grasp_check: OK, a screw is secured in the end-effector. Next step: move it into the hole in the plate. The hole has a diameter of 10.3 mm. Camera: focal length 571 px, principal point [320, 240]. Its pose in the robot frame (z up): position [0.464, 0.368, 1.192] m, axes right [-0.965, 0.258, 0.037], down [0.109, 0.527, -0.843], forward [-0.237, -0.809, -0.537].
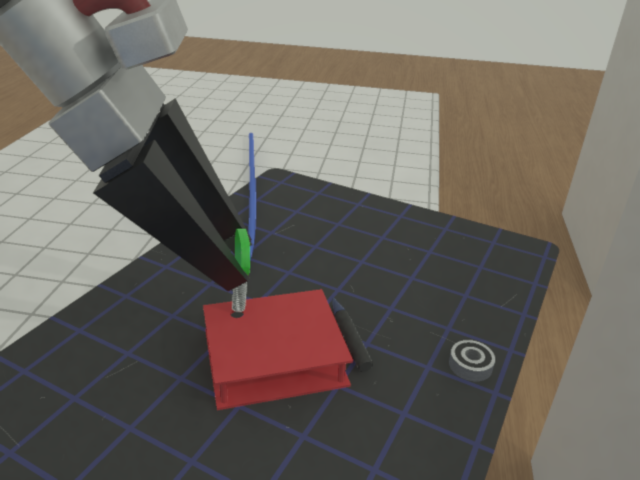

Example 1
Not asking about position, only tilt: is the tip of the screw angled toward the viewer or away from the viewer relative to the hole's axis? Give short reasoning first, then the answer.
Tip at [238, 308]
50 mm back along its center line: [242, 249]
If it were straight, that would be at [235, 253]
The difference has a component of 4.0 px away from the viewer
At about 0.78 px/mm, that's 4.0 / 0.78 = 5.1 mm
Its back end leans asin(5.1 / 50) = 6° that way, so its tip points toward the viewer
So: toward

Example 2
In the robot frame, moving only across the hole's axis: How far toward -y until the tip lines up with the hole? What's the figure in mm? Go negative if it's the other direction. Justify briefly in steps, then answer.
Move to the right ≈ -1.2 mm, along [-0.99, 0.11, 0.00]
Move away from the viewer ≈ -3.8 mm, along [-0.11, -0.99, 0.00]
y: -1.2 × 0.11 + -3.8 × -0.99 = 3.6 mm
So: -3.6

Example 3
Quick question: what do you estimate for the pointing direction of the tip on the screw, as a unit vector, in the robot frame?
[0.11, 0.09, -0.99]

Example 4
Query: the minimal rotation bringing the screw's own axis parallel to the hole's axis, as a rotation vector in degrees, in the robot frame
[-5, 6, 0]

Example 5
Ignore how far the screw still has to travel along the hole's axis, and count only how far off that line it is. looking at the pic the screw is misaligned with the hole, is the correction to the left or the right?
to the left

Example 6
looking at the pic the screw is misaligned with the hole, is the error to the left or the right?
to the right

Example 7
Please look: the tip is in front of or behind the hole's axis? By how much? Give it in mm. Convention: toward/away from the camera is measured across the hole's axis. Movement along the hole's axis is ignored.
behind, 3.8 mm

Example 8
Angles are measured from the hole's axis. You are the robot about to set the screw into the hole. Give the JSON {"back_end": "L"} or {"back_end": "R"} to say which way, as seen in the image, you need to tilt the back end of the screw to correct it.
{"back_end": "L"}

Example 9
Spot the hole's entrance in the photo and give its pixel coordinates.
[237, 313]

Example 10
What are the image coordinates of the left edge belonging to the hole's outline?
[230, 314]

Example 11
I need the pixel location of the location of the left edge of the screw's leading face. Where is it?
[232, 308]

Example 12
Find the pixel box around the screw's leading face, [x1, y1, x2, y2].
[232, 305, 244, 312]

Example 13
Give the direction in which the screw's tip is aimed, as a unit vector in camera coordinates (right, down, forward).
[-0.12, 0.89, 0.43]

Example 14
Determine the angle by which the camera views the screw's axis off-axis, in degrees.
57°

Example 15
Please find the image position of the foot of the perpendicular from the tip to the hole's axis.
[237, 311]

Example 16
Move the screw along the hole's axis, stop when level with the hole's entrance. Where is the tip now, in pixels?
[238, 310]

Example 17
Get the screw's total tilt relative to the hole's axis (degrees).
8°
